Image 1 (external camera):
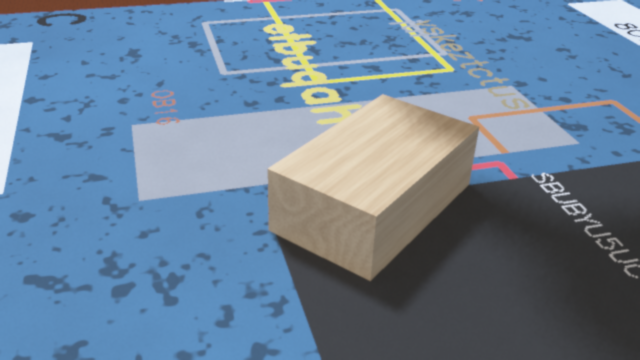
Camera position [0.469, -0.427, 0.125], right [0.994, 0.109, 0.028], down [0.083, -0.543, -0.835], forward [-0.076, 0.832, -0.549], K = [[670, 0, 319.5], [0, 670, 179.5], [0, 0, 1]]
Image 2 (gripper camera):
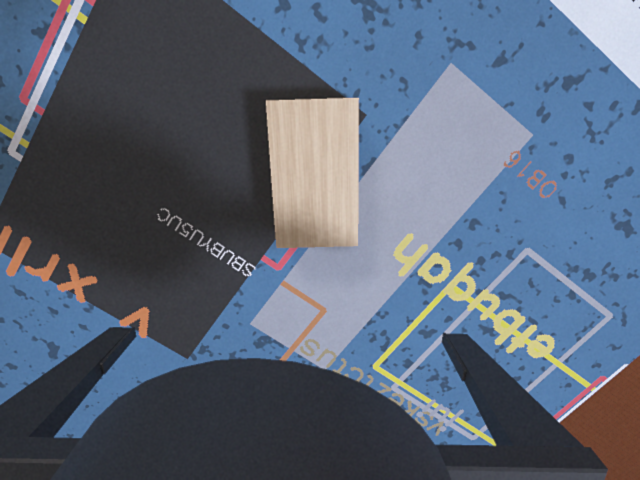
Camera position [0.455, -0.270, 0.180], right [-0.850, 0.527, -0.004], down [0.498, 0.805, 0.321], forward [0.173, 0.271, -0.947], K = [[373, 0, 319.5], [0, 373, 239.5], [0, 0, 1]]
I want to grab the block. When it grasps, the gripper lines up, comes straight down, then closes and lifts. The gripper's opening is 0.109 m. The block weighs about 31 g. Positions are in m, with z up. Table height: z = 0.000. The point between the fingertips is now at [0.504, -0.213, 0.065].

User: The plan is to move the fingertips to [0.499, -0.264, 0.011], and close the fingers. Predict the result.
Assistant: It's held firmly, and lifts cleanly.

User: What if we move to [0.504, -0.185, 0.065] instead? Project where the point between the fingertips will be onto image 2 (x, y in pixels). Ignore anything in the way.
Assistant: [329, 388]

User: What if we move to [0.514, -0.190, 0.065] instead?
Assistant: [300, 390]

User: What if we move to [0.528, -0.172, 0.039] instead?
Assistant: [298, 391]

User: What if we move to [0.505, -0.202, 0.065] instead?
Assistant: [302, 357]

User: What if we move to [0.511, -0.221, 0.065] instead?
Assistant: [259, 325]

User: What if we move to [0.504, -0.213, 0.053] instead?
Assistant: [291, 316]

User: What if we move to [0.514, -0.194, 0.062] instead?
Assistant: [294, 377]

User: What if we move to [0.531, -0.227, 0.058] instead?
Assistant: [210, 328]
